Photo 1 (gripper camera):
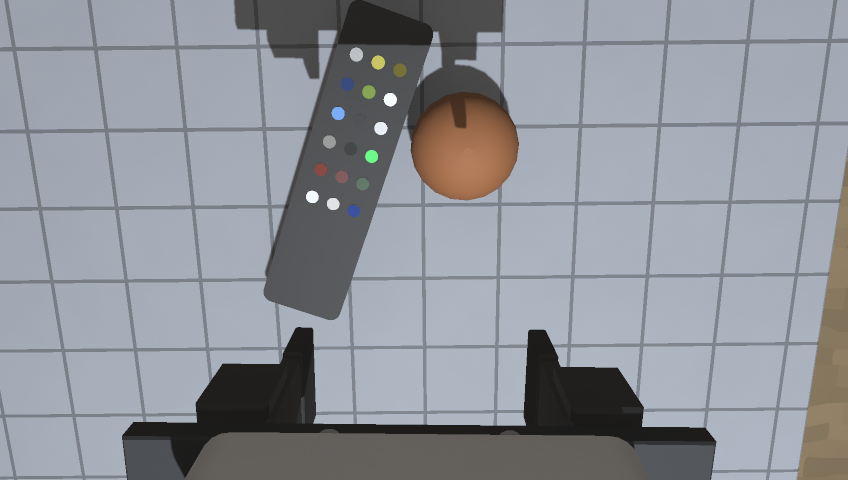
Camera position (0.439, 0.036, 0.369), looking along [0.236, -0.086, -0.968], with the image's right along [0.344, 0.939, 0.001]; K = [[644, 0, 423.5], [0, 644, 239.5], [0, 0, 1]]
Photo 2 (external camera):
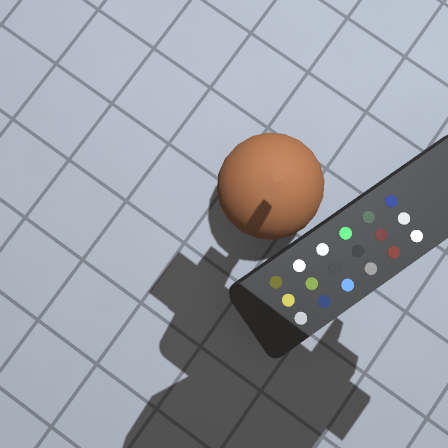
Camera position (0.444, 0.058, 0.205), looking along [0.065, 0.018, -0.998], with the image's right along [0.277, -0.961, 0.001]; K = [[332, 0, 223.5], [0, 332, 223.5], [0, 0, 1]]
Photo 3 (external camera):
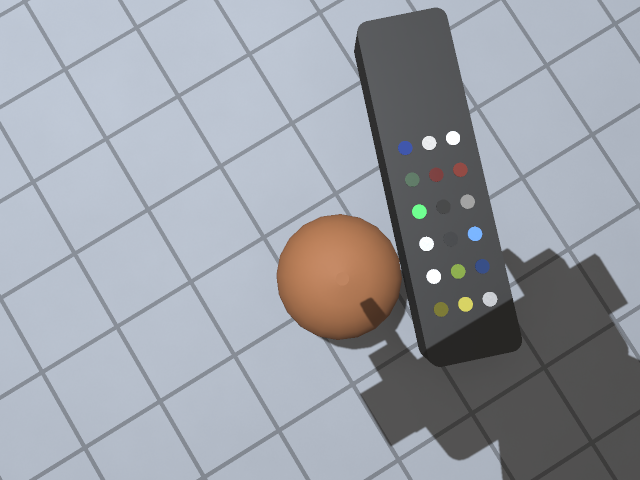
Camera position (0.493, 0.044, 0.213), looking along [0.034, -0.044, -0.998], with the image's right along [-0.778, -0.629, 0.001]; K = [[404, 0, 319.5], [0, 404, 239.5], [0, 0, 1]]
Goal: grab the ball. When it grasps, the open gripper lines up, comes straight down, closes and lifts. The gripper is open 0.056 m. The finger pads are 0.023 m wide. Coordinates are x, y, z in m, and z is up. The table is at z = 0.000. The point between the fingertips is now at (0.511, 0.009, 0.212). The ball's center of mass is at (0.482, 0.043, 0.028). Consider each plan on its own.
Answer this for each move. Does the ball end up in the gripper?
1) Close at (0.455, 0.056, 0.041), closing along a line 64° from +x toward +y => No
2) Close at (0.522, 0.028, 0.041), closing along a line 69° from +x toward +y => No
